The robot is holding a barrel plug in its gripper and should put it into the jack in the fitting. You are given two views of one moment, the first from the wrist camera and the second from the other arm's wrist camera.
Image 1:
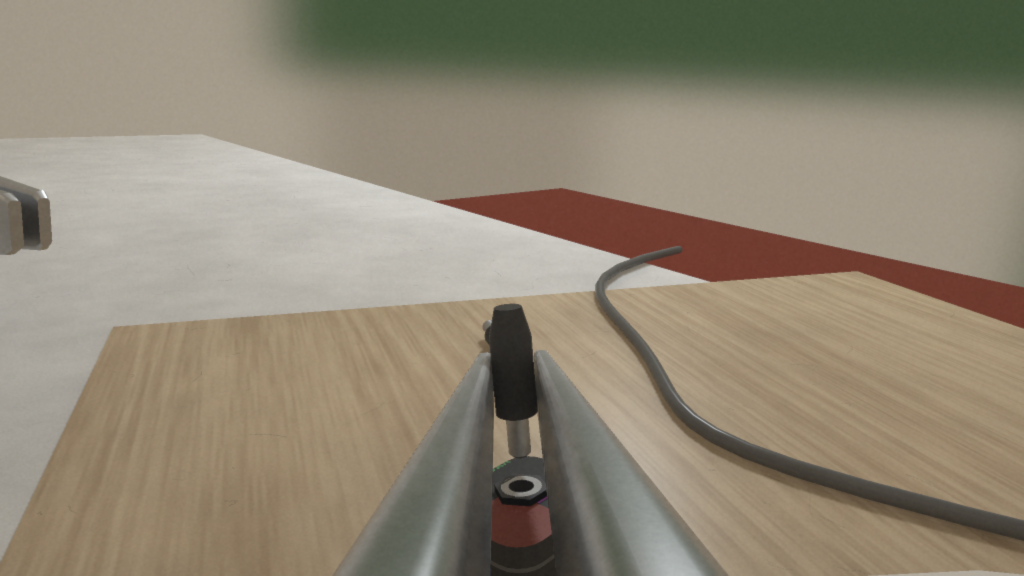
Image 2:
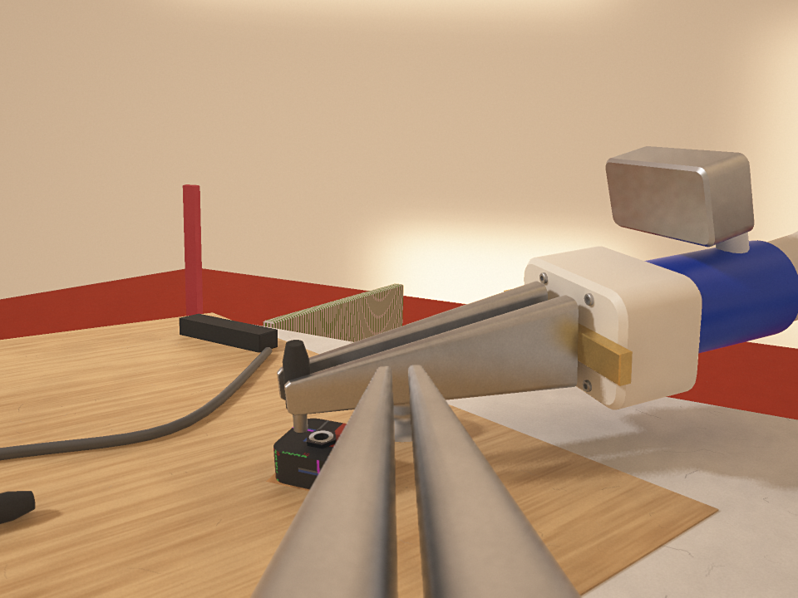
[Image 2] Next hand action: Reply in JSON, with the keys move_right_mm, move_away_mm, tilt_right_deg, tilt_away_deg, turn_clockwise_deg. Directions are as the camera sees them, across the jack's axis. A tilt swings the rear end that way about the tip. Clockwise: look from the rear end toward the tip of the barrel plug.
{"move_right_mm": 7.7, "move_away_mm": 1.7, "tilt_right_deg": 0, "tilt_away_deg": 2, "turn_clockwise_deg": 0}
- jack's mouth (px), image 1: [521, 486]
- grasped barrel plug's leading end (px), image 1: [520, 454]
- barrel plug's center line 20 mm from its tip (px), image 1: [513, 376]
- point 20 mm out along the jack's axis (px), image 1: [517, 405]
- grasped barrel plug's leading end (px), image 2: [301, 431]
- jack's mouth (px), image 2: [321, 436]
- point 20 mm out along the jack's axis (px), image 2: [318, 390]
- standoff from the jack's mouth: 4.0 mm
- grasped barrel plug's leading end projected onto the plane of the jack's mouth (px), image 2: [301, 440]
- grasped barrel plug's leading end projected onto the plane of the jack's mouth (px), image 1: [520, 470]
